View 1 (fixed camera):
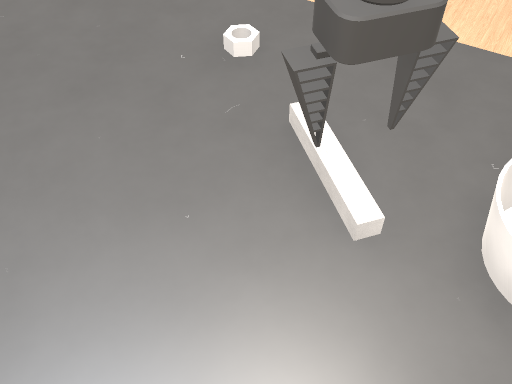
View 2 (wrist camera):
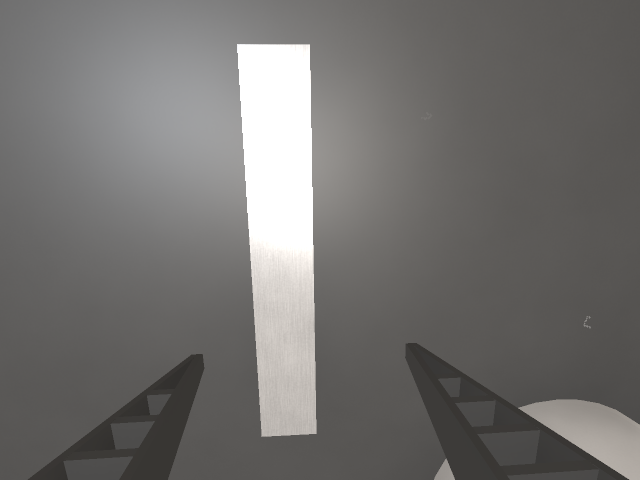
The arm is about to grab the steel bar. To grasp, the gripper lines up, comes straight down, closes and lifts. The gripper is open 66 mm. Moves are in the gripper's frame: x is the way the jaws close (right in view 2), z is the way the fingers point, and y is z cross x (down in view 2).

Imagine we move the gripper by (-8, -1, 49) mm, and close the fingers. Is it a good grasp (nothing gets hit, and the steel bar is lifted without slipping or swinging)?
Yes

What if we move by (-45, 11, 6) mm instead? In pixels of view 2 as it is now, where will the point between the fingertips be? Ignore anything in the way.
(175, 380)

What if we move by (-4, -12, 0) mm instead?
(290, 323)

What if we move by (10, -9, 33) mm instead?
(328, 288)

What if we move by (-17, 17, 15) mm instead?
(261, 376)

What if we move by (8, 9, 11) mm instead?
(328, 359)

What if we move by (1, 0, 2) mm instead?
(309, 352)

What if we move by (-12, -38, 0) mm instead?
(263, 246)

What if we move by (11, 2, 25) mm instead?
(333, 322)
